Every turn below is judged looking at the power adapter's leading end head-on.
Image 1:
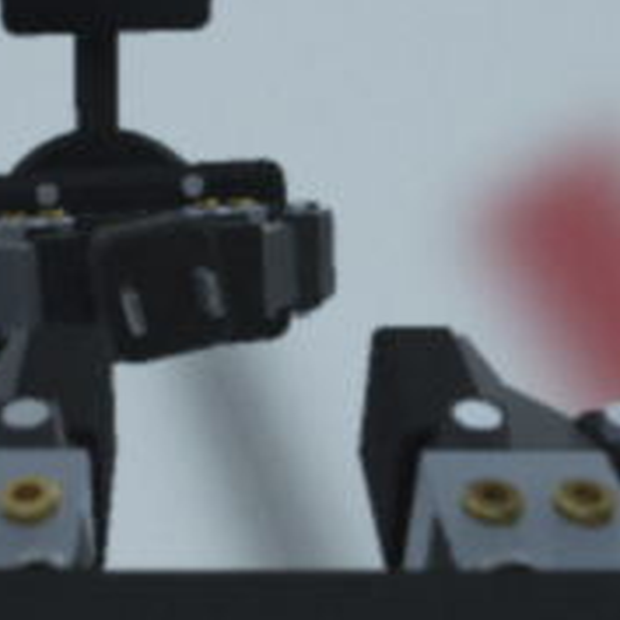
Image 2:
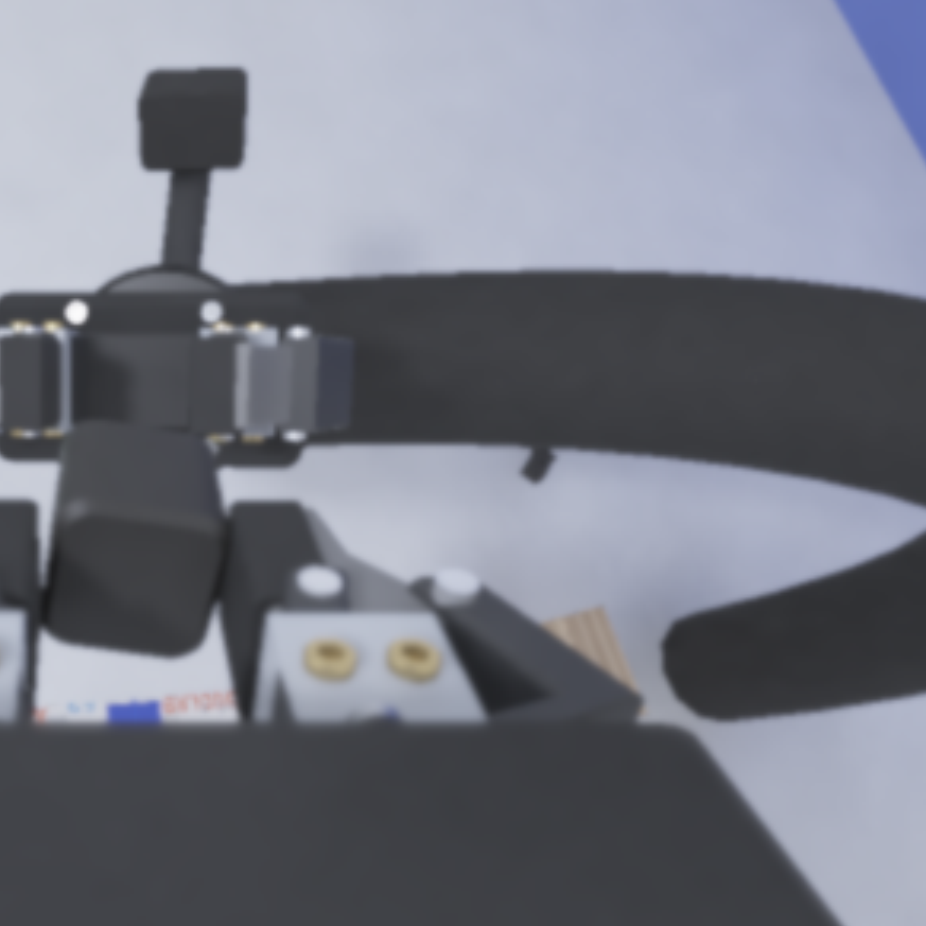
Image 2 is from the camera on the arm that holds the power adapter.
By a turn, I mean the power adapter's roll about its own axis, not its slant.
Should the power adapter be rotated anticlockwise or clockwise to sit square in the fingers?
clockwise
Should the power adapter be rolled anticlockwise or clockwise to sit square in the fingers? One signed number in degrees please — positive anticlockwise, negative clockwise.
-8
